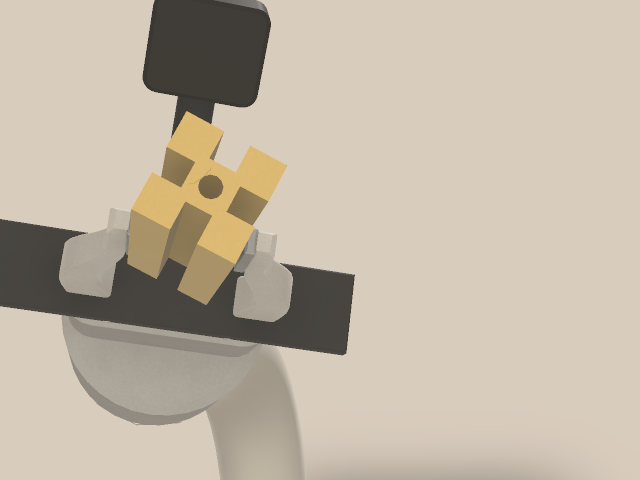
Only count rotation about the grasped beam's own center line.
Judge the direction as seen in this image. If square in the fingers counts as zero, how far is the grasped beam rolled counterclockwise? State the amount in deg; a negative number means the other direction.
-19.4
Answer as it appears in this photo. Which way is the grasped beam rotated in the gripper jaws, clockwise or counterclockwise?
clockwise
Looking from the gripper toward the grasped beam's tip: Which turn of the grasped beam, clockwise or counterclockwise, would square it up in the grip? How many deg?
19.4 degrees clockwise
